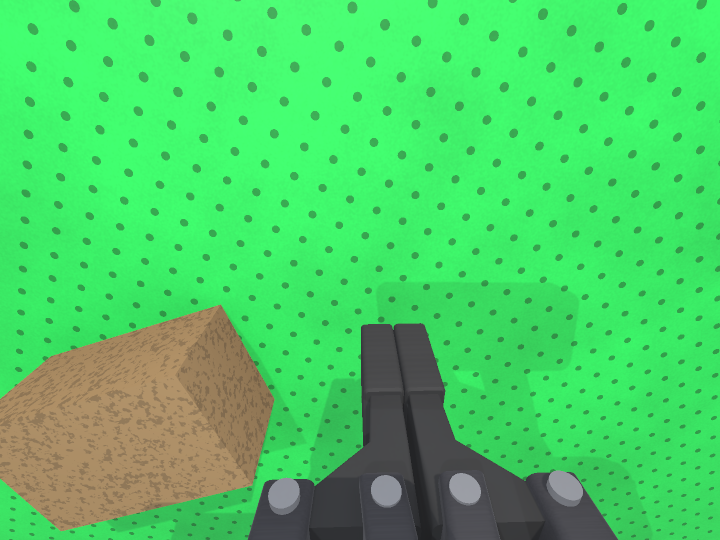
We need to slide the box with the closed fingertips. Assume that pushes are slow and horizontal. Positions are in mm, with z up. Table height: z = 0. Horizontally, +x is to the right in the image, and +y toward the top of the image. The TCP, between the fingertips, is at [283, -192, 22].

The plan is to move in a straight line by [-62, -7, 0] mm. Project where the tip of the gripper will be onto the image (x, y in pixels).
[171, 382]

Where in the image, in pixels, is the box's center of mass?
[142, 415]

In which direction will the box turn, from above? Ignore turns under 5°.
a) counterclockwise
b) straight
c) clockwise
a
